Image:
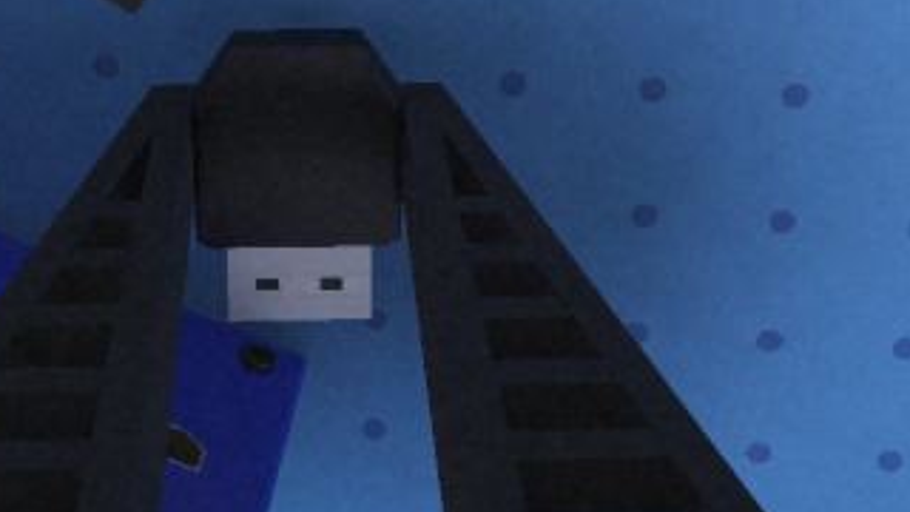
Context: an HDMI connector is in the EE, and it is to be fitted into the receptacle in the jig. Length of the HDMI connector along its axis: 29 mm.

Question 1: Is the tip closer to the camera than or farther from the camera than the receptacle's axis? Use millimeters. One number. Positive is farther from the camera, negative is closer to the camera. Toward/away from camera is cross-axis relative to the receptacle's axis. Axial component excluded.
11.3
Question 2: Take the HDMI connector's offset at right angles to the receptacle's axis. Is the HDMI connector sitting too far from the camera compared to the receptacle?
Yes
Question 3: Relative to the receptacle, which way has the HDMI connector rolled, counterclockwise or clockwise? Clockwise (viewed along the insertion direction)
Counterclockwise
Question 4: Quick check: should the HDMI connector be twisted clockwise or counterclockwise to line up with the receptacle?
clockwise
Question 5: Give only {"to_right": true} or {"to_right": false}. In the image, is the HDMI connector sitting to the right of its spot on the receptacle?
{"to_right": true}
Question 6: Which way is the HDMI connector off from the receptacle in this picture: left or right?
right
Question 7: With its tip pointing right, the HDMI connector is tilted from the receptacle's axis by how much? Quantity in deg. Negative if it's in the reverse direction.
21
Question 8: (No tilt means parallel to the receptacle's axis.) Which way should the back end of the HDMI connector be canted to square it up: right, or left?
It should be canted right.
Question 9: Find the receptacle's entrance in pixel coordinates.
[132, 427]
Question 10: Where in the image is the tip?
[299, 310]
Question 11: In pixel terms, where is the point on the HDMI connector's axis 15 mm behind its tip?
[298, 175]
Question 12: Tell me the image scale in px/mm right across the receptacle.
10.4
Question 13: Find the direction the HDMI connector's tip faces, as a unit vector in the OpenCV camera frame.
[-0.01, 0.93, 0.38]
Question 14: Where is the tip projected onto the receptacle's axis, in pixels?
[174, 325]
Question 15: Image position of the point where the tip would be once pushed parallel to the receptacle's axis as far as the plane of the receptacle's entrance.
[257, 406]
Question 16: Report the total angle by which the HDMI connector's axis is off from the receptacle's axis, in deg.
21
